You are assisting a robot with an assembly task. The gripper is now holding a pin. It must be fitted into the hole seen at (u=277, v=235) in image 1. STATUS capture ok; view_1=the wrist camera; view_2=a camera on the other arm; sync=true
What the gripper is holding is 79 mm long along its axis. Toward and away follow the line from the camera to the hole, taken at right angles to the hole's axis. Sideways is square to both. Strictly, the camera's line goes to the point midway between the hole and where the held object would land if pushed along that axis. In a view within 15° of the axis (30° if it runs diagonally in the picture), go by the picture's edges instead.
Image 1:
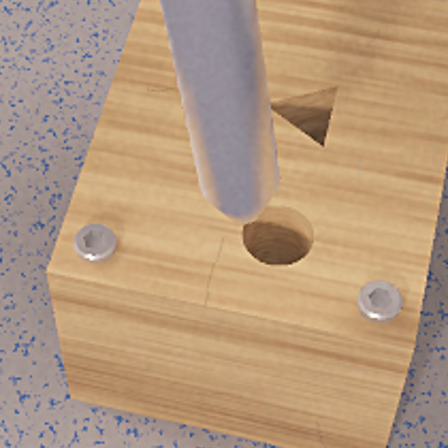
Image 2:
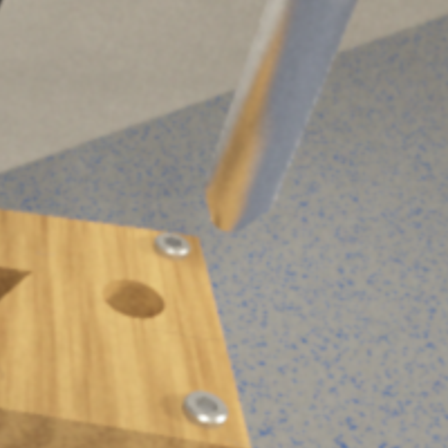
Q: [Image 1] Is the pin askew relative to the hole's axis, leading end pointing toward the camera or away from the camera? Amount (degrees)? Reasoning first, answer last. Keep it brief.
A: Leading end at (244, 207)
30 mm back along its center line: (215, 40)
If it were straight, that would be at (252, 47)
The difference has a component of 7.5 px away from the camera
At about 7.39 px/mm, that's 7.5 / 7.39 = 1.0 mm
Its rear end leans asin(1.0 / 30) = 2° that way, so its leading end points toward the camera
So: toward, 2 degrees
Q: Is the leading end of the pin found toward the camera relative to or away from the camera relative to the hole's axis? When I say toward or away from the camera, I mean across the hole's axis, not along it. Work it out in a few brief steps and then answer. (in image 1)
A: Image 1: leading end at (244, 207), hole at (277, 235)
Image 2: leading end at (227, 221), hole at (133, 298)
Let g be the gap along the axis, d the offset away from image 1's camera, and s the offset to the right in image 1
s ≈ -4.5 mm
In image 1 it looks 3.0 mm out along the axis: 0.54 g + 0.84 d + 0.02 s = 3.0
In image 2 it looks 15.0 mm out along the axis: 0.8 g - 0.23 d + 0.55 s = 15.0
Solving: g = 19.3 mm, d = -8.7 mm
So: toward
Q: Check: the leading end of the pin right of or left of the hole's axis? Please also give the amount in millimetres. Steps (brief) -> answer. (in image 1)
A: Leading end at (244, 207), hole at (277, 235)
Gap along the axis ≈ 19.3 mm
Pushed straight in, it lands at (240, 286)
Its miss has a component of 33.5 px left
Scale that way ≈ 7.36 px/mm
Offset = 33.5 / 7.36 = 4.6 mm
So: left, 4.6 mm
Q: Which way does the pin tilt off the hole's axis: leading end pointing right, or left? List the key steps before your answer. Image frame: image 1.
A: Leading end at (244, 207)
30 mm back along its center line: (215, 40)
If it were straight, that would be at (252, 47)
The difference has a component of 37.8 px left
At about 9.61 px/mm, that's 37.8 / 9.61 = 3.9 mm
Its rear end leans asin(3.9 / 30) = 7° that way, so its leading end points right
So: right
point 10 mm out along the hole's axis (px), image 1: (281, 194)
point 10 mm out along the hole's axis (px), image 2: (147, 249)
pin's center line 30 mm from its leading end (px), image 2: (293, 49)
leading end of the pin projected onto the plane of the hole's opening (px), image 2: (194, 319)
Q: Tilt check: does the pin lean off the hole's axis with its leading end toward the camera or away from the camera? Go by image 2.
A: away
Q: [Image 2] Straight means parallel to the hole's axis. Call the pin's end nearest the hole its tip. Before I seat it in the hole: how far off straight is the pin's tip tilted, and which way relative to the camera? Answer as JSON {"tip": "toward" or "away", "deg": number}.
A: {"tip": "away", "deg": 8}
